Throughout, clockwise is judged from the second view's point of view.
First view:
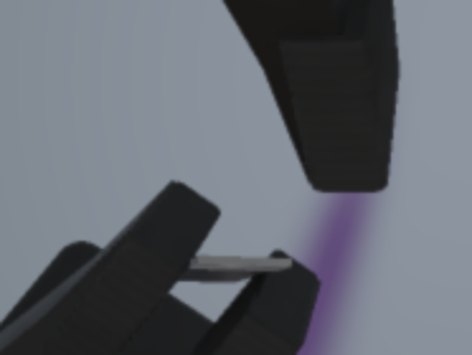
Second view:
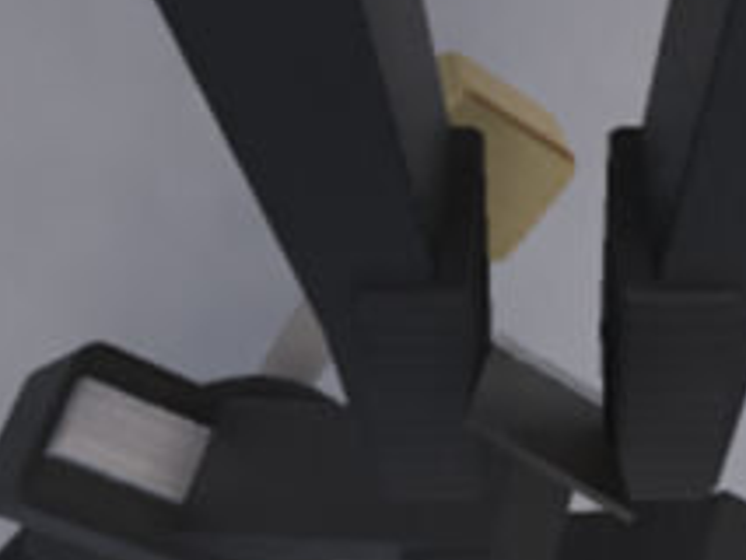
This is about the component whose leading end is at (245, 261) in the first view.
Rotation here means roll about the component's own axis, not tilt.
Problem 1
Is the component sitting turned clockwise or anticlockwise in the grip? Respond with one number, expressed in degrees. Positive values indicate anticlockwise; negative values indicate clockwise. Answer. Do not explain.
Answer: -31

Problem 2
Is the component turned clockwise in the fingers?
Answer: Yes
